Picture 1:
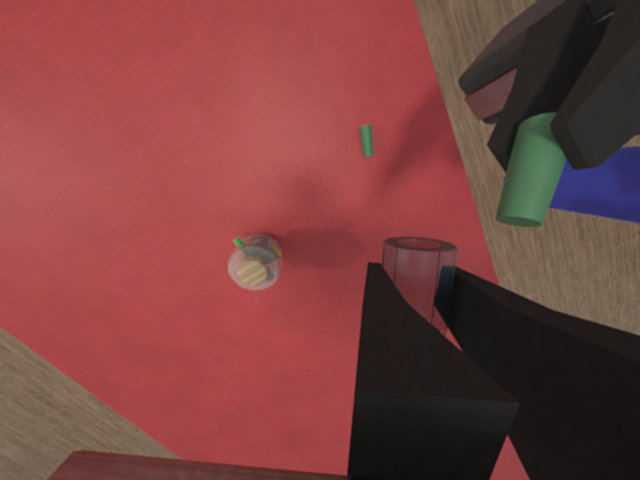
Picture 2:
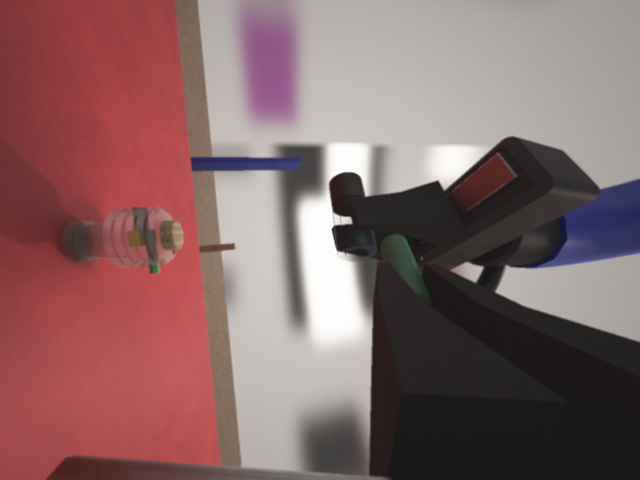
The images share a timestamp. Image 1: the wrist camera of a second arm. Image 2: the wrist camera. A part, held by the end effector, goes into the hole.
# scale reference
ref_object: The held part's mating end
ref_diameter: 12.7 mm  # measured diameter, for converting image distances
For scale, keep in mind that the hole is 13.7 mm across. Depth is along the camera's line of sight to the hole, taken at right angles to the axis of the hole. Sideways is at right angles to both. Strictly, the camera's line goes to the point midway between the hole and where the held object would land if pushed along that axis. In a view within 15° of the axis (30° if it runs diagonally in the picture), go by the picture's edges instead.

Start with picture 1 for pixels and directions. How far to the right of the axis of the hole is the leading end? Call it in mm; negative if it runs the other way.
26.1
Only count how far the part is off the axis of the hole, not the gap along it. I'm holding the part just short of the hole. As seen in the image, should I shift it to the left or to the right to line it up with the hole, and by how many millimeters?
To the left, 26.1 mm
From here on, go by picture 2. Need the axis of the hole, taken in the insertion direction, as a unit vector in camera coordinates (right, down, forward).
[-0.08, -0.88, 0.47]
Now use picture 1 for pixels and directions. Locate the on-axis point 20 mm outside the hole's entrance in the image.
[424, 181]
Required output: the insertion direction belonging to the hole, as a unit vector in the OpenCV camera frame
[0.00, 0.98, 0.21]
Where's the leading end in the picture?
[517, 221]
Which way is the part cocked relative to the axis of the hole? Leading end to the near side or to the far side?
Near side
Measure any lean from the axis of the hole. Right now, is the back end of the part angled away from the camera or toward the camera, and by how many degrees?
Away from the camera, 20 degrees
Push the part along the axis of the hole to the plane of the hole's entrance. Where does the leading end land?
[513, 245]
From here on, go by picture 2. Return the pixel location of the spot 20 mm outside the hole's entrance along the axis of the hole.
[363, 288]
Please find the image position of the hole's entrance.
[357, 254]
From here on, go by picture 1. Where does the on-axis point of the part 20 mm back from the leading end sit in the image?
[535, 160]
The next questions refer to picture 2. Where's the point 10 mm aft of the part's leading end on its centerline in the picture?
[398, 259]
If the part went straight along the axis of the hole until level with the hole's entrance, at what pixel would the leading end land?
[389, 229]
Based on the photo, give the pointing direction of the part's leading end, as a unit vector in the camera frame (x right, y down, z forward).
[0.05, -0.67, 0.74]
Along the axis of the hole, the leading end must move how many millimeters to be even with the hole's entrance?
7.7 mm
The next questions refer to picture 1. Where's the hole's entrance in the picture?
[418, 242]
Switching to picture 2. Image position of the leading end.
[393, 243]
